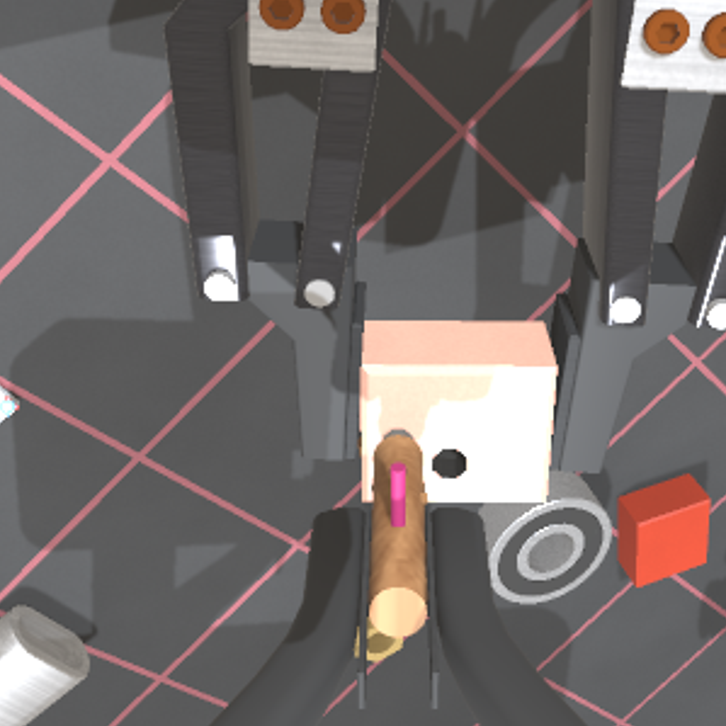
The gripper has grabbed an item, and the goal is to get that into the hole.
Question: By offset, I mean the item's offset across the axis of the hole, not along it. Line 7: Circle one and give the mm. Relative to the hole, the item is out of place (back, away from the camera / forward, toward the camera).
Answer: Forward, toward the camera, 5.6 mm
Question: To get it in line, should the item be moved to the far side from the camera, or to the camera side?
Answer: To the far side from the camera, 5.6 mm.
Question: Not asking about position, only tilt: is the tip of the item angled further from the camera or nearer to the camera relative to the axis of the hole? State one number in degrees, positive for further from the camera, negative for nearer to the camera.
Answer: -2
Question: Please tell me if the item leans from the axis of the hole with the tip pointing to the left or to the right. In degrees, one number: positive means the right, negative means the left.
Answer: 0
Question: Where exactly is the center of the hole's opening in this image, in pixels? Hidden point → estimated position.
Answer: (449, 463)
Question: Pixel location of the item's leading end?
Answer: (398, 438)
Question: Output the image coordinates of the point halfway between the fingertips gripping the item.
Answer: (398, 518)
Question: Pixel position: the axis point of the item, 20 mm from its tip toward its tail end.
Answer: (398, 523)
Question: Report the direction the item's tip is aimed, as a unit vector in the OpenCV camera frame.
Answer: [0.00, -0.39, 0.92]
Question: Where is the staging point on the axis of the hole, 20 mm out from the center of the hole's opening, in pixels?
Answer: (456, 548)
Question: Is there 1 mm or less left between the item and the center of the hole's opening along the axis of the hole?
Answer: Yes
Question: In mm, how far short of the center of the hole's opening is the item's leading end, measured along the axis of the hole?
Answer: 0.2 mm
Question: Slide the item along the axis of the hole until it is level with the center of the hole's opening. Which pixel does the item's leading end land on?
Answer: (398, 437)
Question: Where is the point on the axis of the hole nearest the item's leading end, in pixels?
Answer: (449, 464)
